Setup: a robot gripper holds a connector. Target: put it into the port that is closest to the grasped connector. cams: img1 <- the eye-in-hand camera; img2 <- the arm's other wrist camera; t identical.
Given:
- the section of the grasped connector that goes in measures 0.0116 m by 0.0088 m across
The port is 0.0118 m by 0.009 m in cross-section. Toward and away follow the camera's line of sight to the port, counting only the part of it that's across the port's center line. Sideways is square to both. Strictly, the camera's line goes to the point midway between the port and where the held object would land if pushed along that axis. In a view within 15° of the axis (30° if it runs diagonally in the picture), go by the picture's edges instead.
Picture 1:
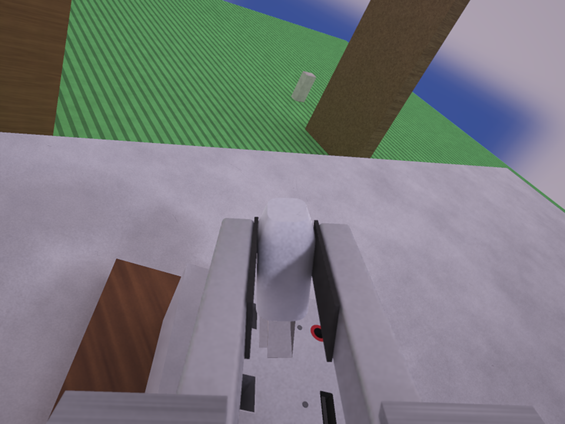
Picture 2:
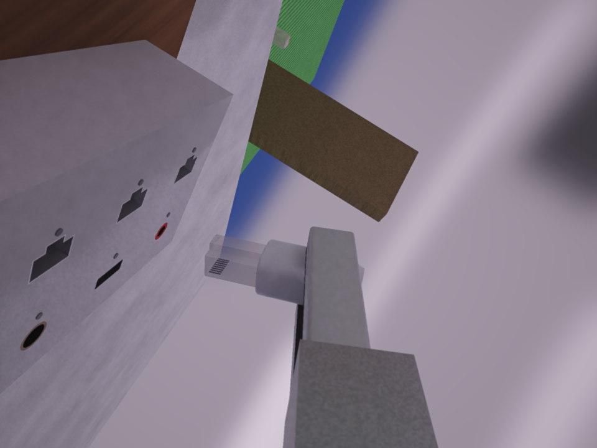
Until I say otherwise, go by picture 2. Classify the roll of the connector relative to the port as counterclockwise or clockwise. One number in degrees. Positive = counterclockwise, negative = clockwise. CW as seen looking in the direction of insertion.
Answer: -1

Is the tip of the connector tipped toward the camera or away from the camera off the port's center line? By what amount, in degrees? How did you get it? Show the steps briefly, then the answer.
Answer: If it were straight, the connector would be seen about 82° from end-on
It's seen about 72° from end-on
Its rear end leans 82 - 72 = 10° toward the camera, so its tip points away from the camera
Answer: Away, 10 deg

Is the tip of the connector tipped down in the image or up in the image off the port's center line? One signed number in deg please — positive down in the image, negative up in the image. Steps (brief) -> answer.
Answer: Tip at (212, 254)
20 mm back along its center line: (280, 269)
If it were straight, that would be at (272, 292)
The difference has a component of 23.2 px up in the image
At about 3.61 px/mm, that's 23.2 / 3.61 = 6.4 mm
Its rear end leans asin(6.4 / 20) = 19° that way, so its tip points down in the image
Answer: 19
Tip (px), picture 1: (279, 341)
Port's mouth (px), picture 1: (244, 391)
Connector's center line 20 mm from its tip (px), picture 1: (282, 286)
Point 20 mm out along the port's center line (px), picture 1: (269, 355)
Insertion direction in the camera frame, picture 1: [-0.40, 0.74, 0.53]
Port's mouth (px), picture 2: (132, 205)
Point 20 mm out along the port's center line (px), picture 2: (192, 242)
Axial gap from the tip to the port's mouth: 26.7 mm
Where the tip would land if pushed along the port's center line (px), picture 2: (132, 205)
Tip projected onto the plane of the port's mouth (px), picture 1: (244, 391)

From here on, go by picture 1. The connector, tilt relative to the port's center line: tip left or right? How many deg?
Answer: Right, 20 deg

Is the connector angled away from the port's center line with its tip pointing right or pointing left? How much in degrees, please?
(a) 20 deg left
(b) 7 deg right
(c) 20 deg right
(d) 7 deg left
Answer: c
